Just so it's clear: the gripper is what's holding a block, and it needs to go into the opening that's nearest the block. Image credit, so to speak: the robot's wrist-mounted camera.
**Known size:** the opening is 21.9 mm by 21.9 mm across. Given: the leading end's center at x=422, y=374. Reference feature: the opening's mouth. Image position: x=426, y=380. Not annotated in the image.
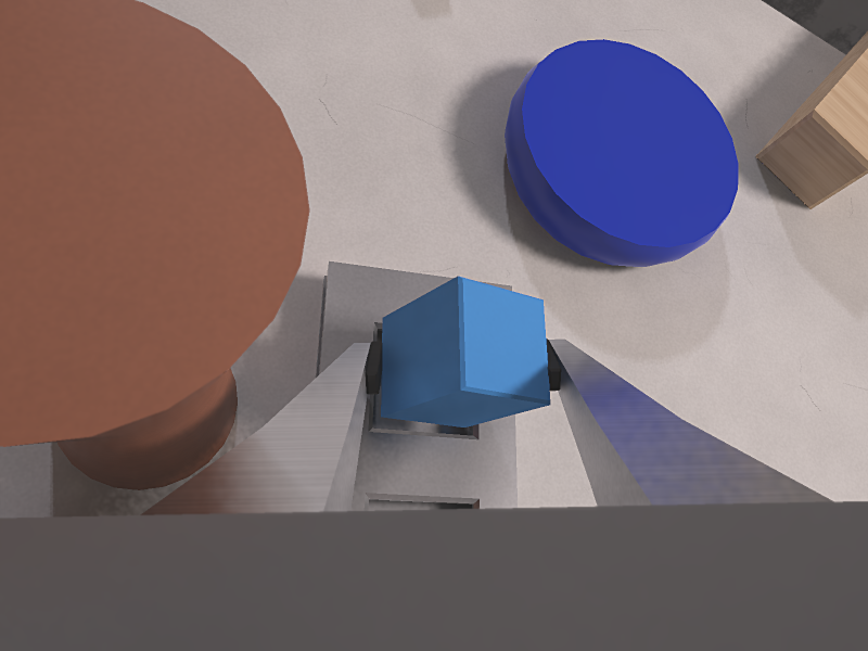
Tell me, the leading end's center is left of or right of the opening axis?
left
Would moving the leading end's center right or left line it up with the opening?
right
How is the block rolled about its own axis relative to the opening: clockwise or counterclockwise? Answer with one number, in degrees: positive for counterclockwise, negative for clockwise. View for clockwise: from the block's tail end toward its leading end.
2
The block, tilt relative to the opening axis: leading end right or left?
left
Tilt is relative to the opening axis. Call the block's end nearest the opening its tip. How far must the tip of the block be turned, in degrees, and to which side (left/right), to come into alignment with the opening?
19 degrees, right
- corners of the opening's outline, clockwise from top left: x=378, y=326, x=474, y=337, x=474, y=434, x=373, y=427
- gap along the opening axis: 4.5 mm
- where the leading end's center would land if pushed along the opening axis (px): x=417, y=379
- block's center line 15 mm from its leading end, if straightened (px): x=443, y=352
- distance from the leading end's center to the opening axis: 2.0 mm
